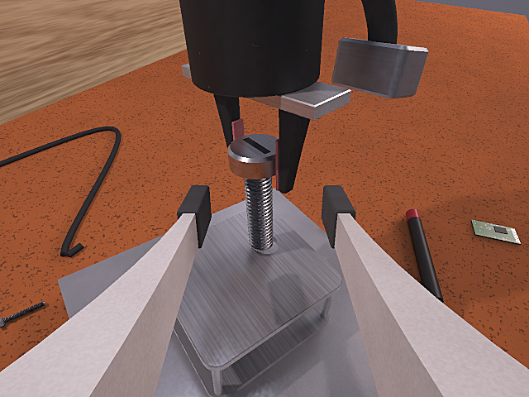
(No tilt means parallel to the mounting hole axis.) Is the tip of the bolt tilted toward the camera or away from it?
toward
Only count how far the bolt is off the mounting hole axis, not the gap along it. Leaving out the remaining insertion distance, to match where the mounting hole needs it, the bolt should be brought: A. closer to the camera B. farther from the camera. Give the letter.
B
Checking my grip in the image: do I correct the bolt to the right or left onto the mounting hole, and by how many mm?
Right, 3.4 mm
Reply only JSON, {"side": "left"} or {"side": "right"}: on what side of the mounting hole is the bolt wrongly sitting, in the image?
{"side": "left"}
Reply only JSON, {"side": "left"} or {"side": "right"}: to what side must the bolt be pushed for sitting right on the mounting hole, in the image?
{"side": "right"}
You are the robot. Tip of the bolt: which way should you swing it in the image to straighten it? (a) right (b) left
b
